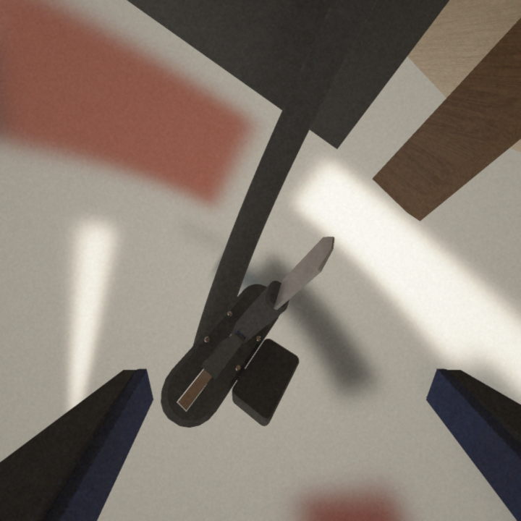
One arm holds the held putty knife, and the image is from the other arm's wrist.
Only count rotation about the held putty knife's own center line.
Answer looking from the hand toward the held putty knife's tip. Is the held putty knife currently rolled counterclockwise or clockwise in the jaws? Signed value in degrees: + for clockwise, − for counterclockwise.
16
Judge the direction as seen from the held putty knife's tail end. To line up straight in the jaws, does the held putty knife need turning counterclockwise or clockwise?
Counterclockwise
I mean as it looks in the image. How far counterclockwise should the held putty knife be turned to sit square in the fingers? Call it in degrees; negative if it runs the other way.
-16
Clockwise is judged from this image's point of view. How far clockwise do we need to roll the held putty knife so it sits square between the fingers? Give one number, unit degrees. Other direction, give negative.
16
